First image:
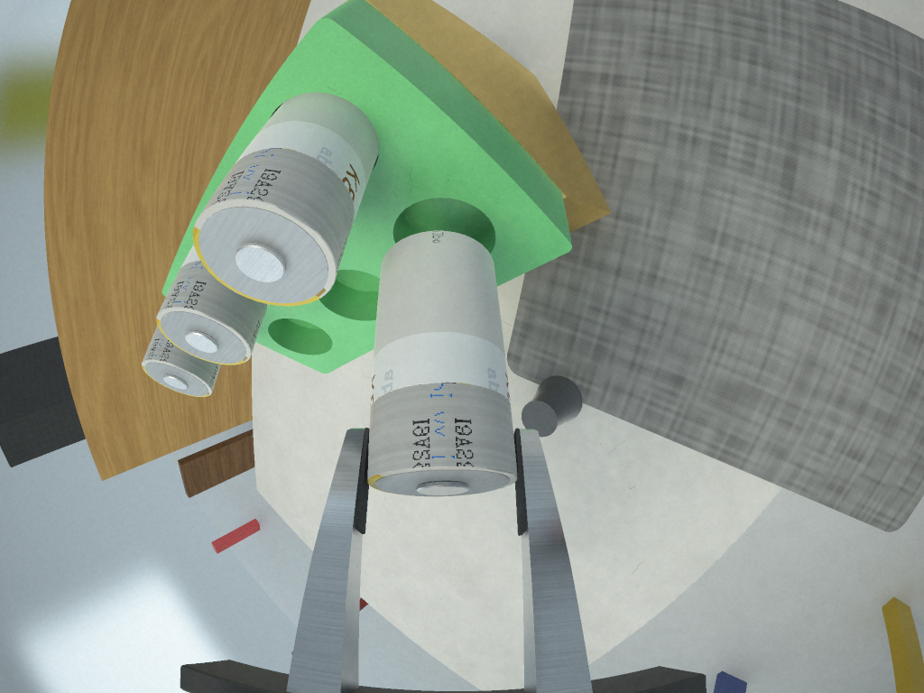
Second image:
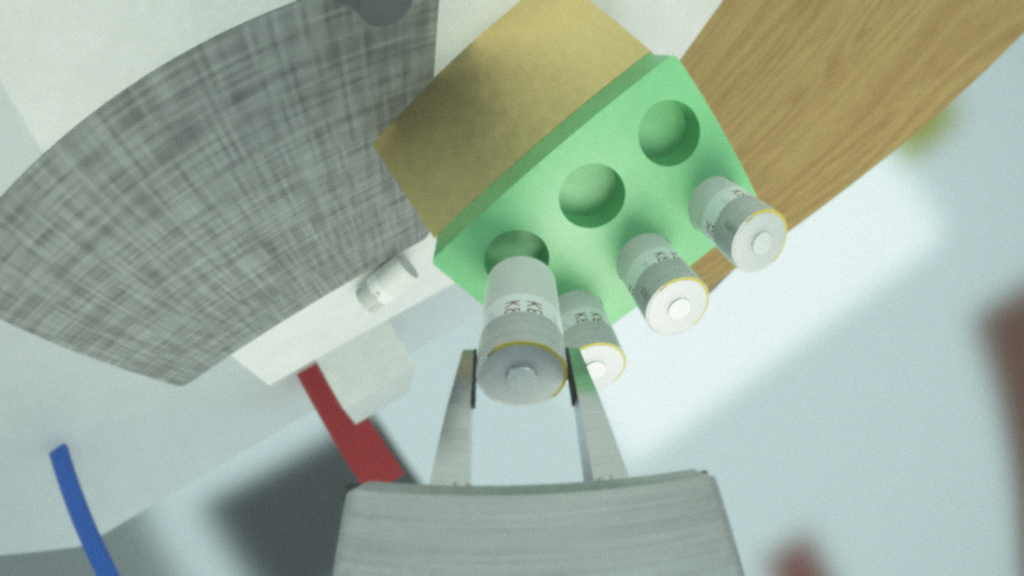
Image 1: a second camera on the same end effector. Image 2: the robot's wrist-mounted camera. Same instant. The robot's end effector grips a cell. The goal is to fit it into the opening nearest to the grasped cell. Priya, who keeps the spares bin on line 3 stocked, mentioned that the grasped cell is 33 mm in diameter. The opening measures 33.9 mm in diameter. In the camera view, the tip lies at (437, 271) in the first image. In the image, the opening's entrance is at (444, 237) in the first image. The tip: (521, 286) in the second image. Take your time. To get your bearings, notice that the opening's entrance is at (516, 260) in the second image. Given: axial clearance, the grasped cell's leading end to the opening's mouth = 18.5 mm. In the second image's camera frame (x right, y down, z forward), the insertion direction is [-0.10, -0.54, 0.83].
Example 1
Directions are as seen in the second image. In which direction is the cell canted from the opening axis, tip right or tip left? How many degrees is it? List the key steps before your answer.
Tip at (521, 286)
50 mm back along its center line: (521, 356)
If it were straight, that would be at (534, 356)
The difference has a component of 12.7 px left
At about 2.66 px/mm, that's 12.7 / 2.66 = 4.8 mm
Its tail end leans asin(4.8 / 50) = 6° that way, so its tip points right
Final answer: right, 6 deg

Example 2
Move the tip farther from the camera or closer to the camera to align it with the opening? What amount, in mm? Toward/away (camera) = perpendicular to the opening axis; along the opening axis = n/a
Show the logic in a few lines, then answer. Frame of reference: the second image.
The second image: tip at (521, 286), opening at (516, 260)
The first image: tip at (437, 271), opening at (444, 237)
Let g be the gap along the axis, d the offset away from the second image's camera, and s the offset to the right in the second image
s ≈ -0.4 mm
In the second image it looks 12.7 mm out along the axis: 0.48 g + 0.88 d = 12.7
In the first image it looks 9.8 mm out along the axis: 0.69 g - 0.69 d + 0.2 s = 9.8
Solving: g = 18.6 mm, d = 4.3 mm
Final answer: closer, 4.3 mm

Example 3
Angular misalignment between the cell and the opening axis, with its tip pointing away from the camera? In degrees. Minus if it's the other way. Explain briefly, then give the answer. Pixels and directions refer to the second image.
If it were straight, the cell would be seen about 33° from end-on
It's seen about 32° from end-on
Its tail end leans 33 - 32 = 1° closer to the camera, so its tip points farther from the camera
Final answer: 1
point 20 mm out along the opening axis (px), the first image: (438, 284)
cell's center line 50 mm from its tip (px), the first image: (441, 438)
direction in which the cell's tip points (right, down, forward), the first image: [-0.04, -0.87, 0.49]
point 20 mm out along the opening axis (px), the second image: (520, 280)
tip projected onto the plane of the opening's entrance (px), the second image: (517, 267)
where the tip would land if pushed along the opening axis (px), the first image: (442, 228)
